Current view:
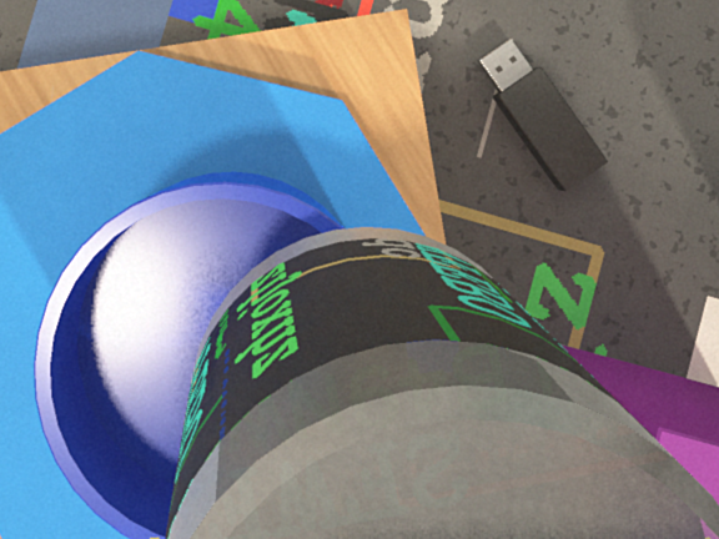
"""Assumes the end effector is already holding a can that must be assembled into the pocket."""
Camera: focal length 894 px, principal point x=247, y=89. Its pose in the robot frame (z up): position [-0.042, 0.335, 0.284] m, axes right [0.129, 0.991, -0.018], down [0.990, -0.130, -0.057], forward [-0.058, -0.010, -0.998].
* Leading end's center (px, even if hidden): x=365, y=396
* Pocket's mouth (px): x=220, y=371
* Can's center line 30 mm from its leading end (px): x=397, y=494
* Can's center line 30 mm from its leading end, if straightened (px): x=393, y=466
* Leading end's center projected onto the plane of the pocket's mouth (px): x=357, y=378
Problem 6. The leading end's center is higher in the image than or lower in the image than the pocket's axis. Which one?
Lower
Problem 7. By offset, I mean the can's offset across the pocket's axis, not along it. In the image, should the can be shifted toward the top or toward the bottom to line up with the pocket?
Toward the top
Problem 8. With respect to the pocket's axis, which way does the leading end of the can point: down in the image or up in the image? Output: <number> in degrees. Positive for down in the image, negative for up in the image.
-7
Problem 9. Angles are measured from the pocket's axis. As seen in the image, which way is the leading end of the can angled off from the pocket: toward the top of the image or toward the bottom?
top
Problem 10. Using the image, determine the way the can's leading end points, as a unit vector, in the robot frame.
[-0.12, 0.00, -0.99]
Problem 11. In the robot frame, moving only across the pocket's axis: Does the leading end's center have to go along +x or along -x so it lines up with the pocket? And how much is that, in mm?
-x, 4 mm
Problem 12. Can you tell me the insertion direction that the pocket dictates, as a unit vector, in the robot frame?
[0.00, 0.00, -1.00]
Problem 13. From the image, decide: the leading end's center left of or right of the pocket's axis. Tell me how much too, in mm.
Right, 23 mm
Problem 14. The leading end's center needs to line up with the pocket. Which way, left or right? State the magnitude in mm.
Left, 23 mm
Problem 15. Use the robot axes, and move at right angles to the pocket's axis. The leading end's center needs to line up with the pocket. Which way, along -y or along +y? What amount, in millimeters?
-y, 23 mm
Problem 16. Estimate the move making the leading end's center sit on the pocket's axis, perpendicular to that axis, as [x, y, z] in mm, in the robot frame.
[-4.0, -22.8, 0.0]
